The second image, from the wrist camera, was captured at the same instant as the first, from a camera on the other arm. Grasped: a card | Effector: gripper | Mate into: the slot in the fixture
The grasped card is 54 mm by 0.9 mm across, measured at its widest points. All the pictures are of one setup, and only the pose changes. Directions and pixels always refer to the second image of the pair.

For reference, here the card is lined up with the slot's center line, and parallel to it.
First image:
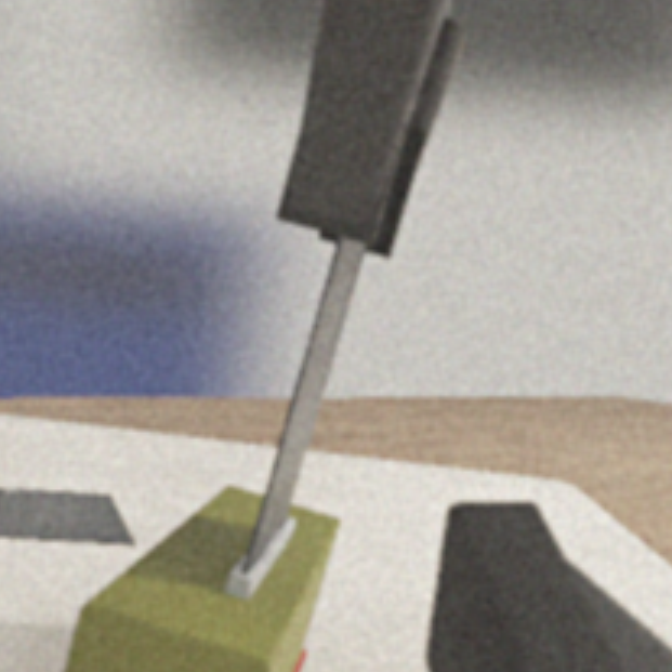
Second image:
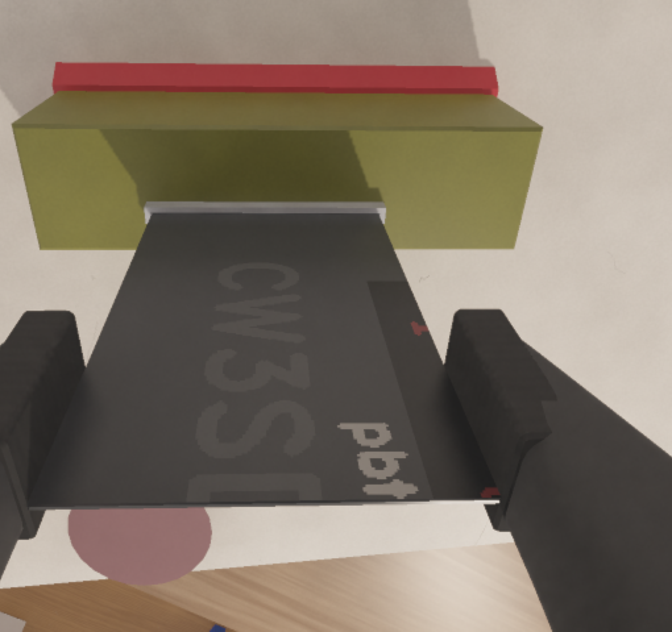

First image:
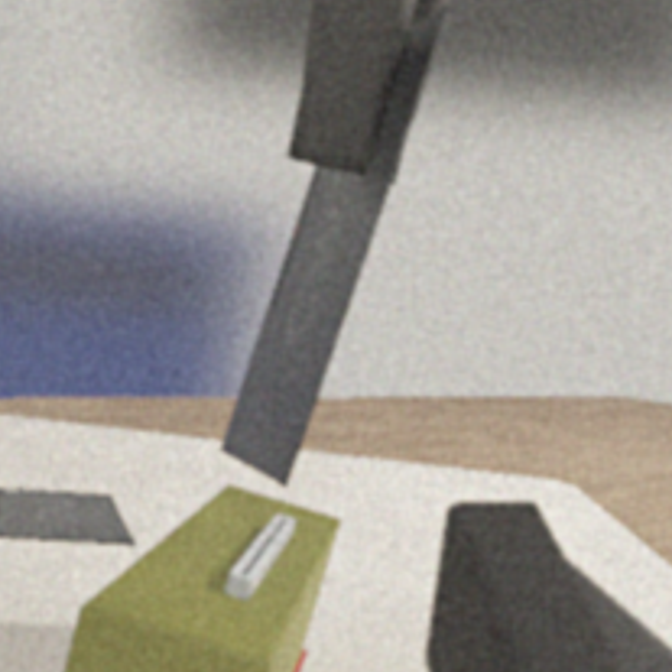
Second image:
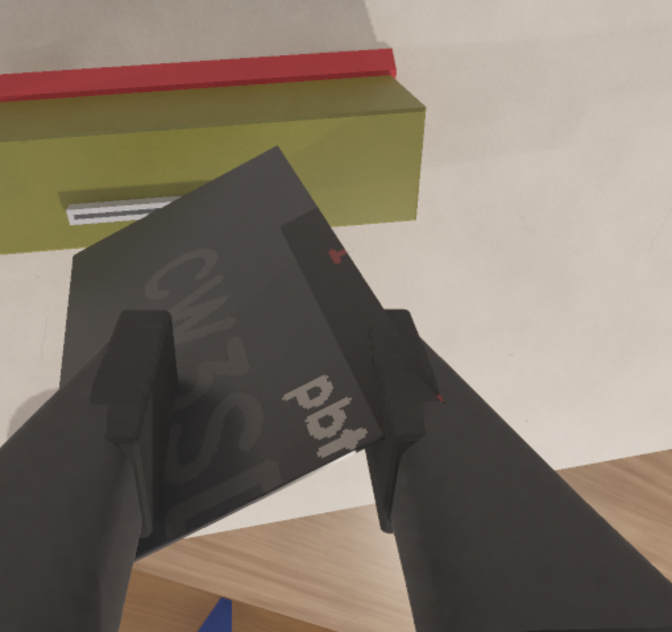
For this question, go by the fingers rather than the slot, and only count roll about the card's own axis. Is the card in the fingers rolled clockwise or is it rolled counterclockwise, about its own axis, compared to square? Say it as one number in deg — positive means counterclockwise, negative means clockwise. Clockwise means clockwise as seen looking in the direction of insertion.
25

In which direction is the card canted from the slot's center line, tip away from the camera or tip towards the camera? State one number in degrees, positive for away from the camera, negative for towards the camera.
0
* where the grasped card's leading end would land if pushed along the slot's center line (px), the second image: [177, 180]
